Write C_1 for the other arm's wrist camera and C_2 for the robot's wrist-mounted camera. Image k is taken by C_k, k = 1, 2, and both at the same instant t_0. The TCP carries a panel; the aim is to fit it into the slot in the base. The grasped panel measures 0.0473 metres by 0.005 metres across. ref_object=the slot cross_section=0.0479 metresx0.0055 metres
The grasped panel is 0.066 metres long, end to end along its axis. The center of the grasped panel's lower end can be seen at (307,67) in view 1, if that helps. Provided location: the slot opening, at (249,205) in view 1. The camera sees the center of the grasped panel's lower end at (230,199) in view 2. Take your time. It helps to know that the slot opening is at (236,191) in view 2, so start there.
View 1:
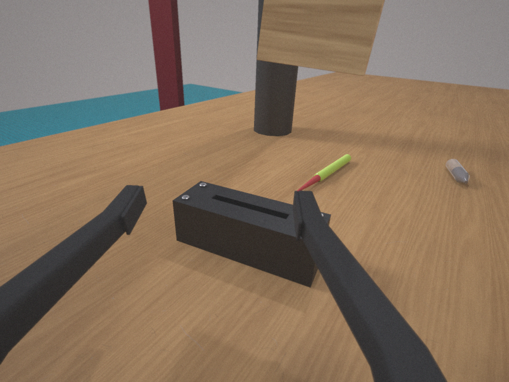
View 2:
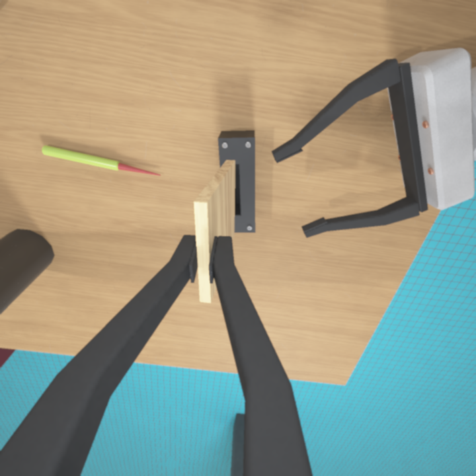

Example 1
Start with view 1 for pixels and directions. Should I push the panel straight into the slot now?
Not yet. Swing the panel's back end 5 degrees to the left and 4 degrees nearer to the camera, pivoting on its leading end. Roll it 3 degrees anticlockwise, as seen from its back end. Shift the panel 23.9 mm to the left and 9.8 mm further from the camera. Then slide it straight in.
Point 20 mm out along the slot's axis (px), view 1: (250,174)
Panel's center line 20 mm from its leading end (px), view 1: (318,14)
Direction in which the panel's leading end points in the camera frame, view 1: [-0.13, 0.90, 0.41]
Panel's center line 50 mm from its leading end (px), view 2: (212,238)
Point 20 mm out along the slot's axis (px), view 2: (235,200)
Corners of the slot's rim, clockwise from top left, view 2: (232,164), (238,164), (240,215), (234,215)
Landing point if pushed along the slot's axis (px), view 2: (236,162)
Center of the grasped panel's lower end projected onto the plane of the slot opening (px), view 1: (290,218)
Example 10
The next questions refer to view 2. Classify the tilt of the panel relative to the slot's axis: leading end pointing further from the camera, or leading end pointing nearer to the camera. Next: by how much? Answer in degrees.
Further, 2 degrees
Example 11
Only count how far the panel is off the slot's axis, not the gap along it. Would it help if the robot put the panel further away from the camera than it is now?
Yes
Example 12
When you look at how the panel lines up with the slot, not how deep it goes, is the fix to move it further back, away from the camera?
Yes
